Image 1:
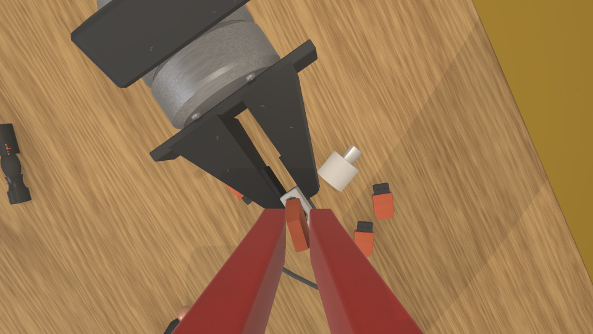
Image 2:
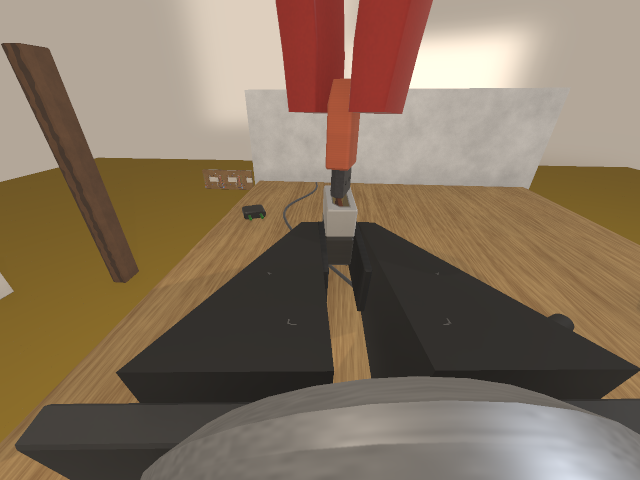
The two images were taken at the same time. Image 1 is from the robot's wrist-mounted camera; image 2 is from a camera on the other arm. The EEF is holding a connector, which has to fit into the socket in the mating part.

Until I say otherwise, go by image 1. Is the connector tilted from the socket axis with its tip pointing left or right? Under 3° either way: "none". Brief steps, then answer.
Tip at (297, 209)
30 mm back along its center line: (297, 234)
If it were straight, that would be at (290, 222)
The difference has a component of 7.3 px right
At about 2.38 px/mm, that's 7.3 / 2.38 = 3.1 mm
Its rear end leans asin(3.1 / 30) = 6° that way, so its tip points left
=> Left
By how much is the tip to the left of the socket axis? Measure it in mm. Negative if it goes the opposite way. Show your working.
Tip at (297, 209), socket at (298, 209)
Gap along the axis ≈ 1.4 mm
Pushed straight in, it lands at (297, 209)
Its miss has a component of 0.2 px left
Scale that way ≈ 1.97 px/mm
Offset = 0.2 / 1.97 = 0.1 mm
=> 0.1
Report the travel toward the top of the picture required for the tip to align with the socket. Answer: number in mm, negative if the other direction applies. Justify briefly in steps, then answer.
Tip at (297, 209), socket at (298, 209)
Gap along the axis ≈ 1.4 mm
Pushed straight in, it lands at (297, 209)
Its miss has a component of 0.0 px toward the bottom of the picture
Scale that way ≈ 1.97 px/mm
Offset = 0.0 / 1.97 = 0.0 mm
=> 0.0
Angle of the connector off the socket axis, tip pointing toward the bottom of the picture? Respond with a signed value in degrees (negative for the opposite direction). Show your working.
Tip at (297, 209)
30 mm back along its center line: (297, 234)
If it were straight, that would be at (290, 222)
The difference has a component of 11.2 px toward the bottom of the picture
At about 2.37 px/mm, that's 11.2 / 2.37 = 4.7 mm
Its rear end leans asin(4.7 / 30) = 9° that way, so its tip points toward the top of the picture
=> -9
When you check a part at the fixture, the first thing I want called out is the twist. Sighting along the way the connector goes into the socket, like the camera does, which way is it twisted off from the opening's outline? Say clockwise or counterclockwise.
clockwise
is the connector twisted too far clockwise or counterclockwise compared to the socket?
clockwise
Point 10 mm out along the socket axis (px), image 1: (295, 213)
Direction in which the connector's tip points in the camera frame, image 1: [0.00, -0.22, 0.98]
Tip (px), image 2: (340, 193)
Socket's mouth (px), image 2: (339, 196)
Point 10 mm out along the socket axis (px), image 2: (341, 168)
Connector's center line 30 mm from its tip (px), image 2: (346, 91)
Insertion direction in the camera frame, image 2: [-0.02, 0.81, 0.59]
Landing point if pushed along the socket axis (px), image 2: (339, 196)
